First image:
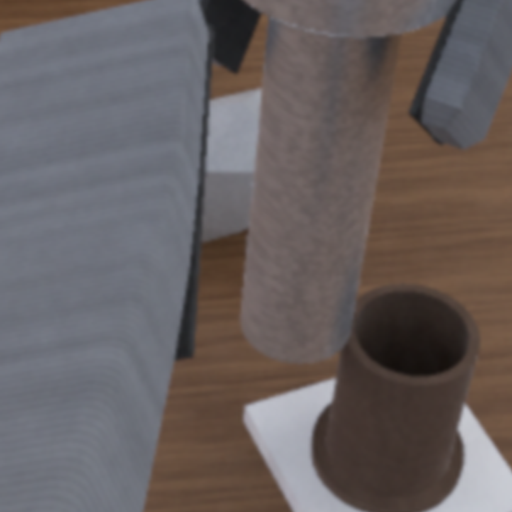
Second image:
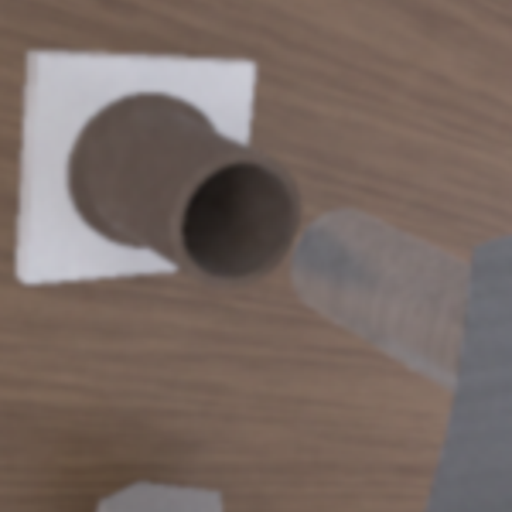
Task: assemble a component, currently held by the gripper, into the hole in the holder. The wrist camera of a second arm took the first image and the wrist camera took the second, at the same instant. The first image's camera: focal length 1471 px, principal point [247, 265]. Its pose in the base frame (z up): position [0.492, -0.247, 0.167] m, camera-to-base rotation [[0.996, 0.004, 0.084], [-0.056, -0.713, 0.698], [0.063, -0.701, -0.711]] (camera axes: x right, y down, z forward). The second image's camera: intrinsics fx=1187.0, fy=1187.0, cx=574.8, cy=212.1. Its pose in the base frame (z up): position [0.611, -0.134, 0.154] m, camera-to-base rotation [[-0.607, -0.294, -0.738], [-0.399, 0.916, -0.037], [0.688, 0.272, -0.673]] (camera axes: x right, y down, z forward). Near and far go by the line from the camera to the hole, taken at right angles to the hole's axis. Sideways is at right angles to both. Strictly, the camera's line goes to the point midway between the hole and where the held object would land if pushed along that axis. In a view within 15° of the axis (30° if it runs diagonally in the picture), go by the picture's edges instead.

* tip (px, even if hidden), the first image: [294, 329]
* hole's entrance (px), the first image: [412, 332]
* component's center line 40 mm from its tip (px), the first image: [327, 80]
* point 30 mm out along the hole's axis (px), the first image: [449, 155]
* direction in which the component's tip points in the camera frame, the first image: [-0.07, 0.70, 0.71]
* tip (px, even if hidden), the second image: [332, 256]
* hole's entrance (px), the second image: [238, 220]
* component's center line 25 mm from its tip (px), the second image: [449, 320]
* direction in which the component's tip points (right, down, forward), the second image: [-0.68, -0.27, 0.68]
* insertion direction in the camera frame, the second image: [-0.69, -0.27, 0.67]
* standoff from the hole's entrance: 0 mm
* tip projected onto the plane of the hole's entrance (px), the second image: [331, 256]
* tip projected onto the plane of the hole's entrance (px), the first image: [294, 330]
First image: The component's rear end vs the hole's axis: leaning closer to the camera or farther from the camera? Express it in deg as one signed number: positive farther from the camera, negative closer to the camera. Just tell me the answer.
0
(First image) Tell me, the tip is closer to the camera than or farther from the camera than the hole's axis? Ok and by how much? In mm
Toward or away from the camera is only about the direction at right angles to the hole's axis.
closer, 3 mm
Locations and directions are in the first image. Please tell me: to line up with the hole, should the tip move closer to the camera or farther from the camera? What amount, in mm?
farther, 3 mm
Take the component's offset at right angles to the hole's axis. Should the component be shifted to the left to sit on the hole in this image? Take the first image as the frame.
No
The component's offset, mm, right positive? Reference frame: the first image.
-15 mm
